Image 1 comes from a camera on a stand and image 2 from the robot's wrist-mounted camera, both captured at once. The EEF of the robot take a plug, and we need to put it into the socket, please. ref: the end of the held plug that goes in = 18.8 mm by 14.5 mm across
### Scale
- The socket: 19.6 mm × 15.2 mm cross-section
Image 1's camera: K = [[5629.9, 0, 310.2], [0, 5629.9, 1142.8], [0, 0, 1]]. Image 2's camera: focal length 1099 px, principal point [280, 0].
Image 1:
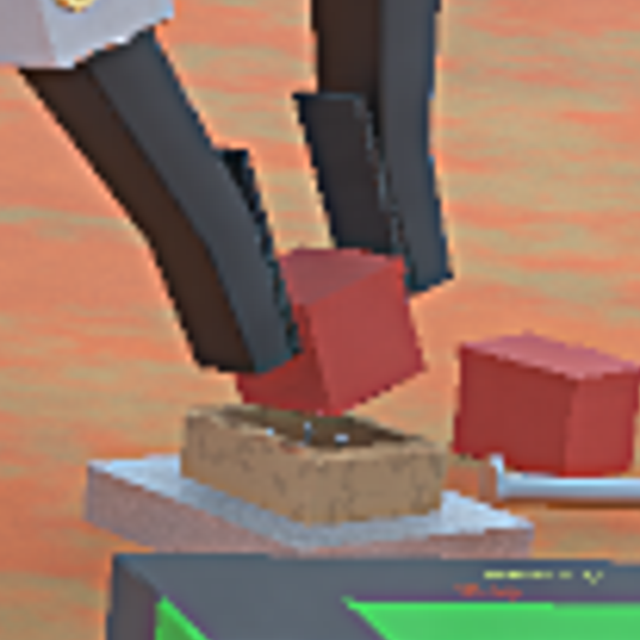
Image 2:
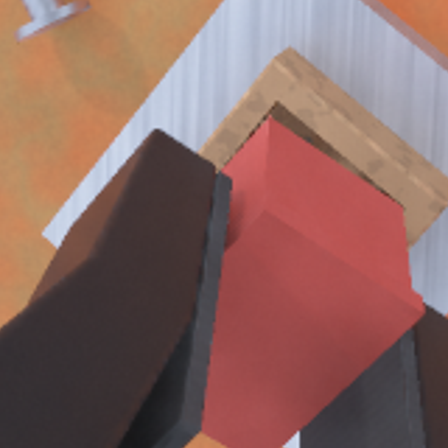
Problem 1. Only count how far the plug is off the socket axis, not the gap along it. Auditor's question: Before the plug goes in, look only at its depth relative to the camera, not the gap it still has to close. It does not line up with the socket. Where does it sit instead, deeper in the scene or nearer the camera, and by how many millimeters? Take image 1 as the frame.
Nearer the camera, 1 mm
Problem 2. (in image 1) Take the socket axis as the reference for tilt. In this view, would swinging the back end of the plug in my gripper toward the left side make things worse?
Yes
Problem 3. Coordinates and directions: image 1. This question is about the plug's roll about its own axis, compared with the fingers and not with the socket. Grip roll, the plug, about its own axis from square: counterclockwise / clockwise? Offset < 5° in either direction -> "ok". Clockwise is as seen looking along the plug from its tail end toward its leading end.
ok
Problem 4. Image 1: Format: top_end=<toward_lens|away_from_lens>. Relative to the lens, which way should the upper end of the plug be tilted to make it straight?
top_end=away_from_lens
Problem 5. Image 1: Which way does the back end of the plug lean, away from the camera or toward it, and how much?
Toward the camera, 6 degrees.
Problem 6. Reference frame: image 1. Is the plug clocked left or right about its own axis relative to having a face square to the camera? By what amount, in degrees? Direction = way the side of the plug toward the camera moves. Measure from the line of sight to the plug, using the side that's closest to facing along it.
34° right
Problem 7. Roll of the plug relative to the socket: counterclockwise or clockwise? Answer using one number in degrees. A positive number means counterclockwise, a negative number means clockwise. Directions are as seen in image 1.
-1
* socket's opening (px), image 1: [316, 426]
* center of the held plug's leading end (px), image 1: [333, 388]
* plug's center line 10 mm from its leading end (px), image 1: [312, 310]
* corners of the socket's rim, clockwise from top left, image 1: [217, 411], [314, 402], [417, 441], [319, 450]
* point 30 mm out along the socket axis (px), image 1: [341, 179]
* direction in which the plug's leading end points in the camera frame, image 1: [0.26, 0.87, 0.42]
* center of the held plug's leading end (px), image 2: [270, 231]
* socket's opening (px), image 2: [275, 231]
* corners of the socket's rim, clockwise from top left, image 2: [277, 100], [405, 208], [274, 359], [152, 253]
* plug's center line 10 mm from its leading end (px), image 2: [265, 307]
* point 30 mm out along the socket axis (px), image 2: [182, 370]
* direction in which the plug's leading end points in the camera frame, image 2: [0.03, -0.42, 0.91]
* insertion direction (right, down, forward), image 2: [0.20, -0.10, 0.97]
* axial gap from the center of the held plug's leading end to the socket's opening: 5 mm
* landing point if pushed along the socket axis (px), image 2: [282, 214]
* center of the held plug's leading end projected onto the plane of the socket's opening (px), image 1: [329, 429]
